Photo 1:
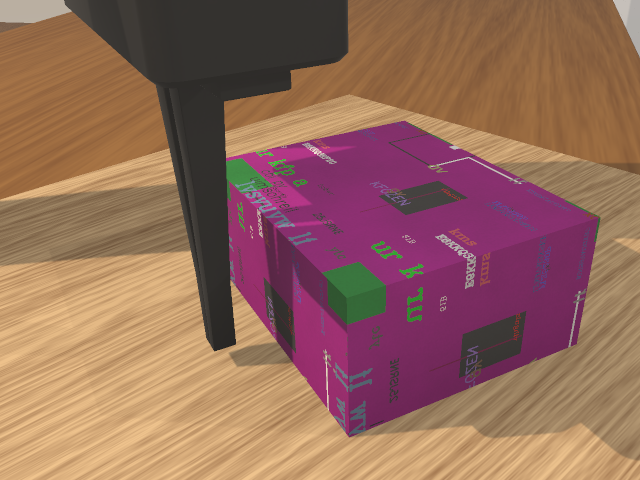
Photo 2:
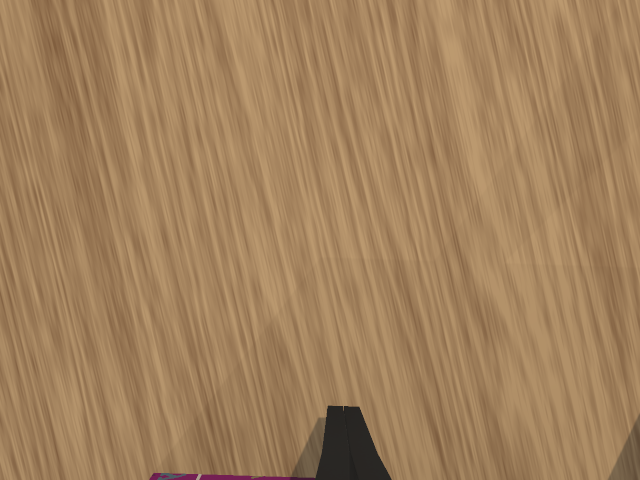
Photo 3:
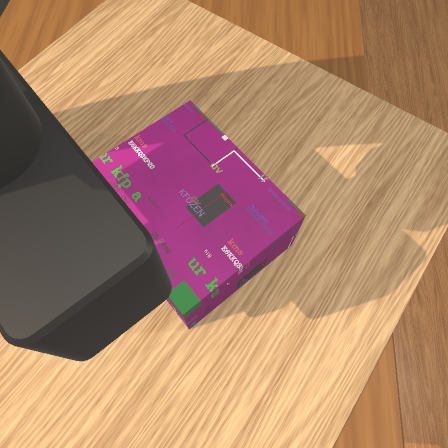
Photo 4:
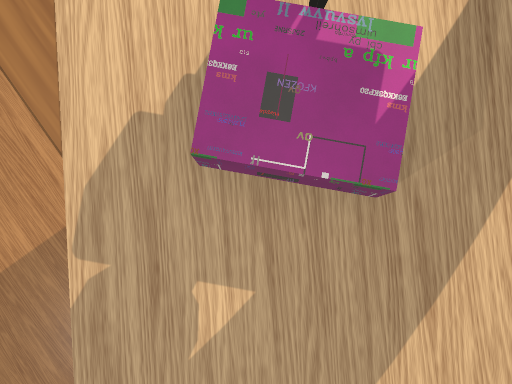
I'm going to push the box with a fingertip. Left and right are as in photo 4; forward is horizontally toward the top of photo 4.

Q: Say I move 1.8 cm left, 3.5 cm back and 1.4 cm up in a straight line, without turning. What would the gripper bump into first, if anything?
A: The box
